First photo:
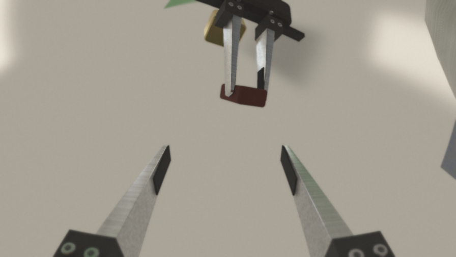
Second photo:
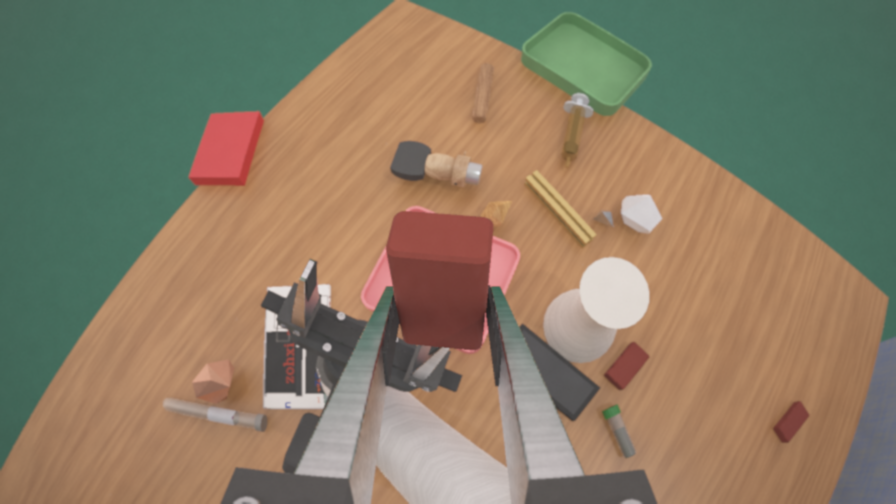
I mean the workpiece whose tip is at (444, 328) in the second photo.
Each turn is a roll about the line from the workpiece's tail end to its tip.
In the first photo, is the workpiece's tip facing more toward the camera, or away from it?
toward
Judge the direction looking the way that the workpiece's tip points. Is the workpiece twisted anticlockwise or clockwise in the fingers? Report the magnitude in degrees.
clockwise, 7°
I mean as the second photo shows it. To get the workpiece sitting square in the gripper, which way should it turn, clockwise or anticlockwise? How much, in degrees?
anticlockwise, 7°
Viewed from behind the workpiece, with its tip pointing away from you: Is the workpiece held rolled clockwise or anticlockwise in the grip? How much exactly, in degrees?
clockwise, 7°
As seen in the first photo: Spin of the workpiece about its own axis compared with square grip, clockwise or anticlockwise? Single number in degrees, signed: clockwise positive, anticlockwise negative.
-7
